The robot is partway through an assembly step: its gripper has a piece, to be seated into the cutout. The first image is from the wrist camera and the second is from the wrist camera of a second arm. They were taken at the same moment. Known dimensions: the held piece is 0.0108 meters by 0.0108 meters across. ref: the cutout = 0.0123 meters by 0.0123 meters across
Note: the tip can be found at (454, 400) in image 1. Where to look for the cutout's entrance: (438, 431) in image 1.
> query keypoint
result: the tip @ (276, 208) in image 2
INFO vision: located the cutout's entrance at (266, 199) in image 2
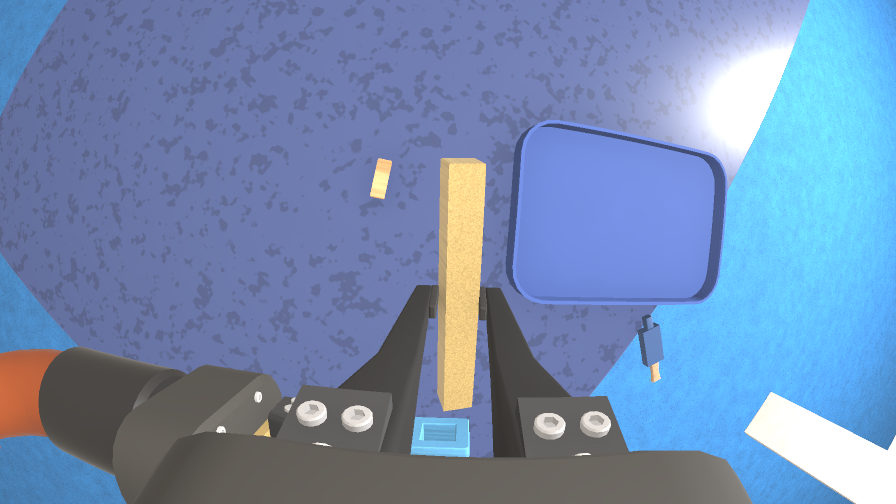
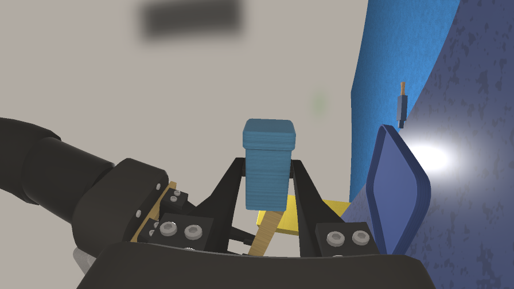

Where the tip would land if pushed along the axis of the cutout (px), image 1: (453, 423)
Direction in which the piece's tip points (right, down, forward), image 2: [0.28, -0.88, -0.39]
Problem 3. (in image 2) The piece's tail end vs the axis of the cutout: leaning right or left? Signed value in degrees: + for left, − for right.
15.4
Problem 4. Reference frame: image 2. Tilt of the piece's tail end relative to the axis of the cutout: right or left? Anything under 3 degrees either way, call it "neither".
Left
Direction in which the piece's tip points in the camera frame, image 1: [-0.02, 0.93, 0.37]
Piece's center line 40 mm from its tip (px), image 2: (258, 247)
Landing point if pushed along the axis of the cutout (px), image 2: (277, 195)
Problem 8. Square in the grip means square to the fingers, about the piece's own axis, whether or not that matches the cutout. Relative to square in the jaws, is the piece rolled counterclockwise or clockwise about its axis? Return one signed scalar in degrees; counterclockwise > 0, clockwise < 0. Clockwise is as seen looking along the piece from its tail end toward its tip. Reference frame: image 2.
16.0
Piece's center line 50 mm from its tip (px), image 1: (458, 282)
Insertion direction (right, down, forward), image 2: [0.02, -0.93, -0.36]
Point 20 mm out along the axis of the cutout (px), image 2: (265, 224)
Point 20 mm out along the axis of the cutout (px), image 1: (438, 384)
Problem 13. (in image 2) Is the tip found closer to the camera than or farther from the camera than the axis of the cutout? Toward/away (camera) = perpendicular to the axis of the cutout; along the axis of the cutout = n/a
Farther
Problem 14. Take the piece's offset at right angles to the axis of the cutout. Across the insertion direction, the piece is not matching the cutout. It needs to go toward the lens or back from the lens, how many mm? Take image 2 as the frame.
Toward the lens, 6 mm.
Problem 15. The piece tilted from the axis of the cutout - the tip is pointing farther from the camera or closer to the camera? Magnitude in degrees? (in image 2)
Closer, 1.0 degrees
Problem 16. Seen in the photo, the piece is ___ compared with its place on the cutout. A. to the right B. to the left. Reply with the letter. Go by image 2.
A
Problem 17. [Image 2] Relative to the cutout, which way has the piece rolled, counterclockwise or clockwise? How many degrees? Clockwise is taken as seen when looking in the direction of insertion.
Counterclockwise, 16.1 degrees
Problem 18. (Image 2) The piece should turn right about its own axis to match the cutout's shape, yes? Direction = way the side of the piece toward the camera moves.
Yes
